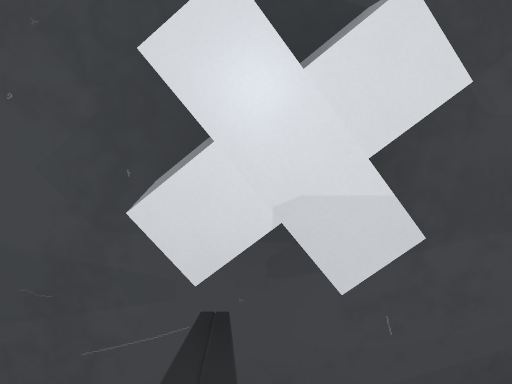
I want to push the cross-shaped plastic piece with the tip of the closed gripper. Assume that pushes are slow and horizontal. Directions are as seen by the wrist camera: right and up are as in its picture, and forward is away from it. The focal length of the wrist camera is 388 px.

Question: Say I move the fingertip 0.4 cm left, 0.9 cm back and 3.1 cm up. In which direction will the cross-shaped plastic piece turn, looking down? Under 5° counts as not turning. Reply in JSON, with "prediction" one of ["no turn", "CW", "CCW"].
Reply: {"prediction": "CW"}
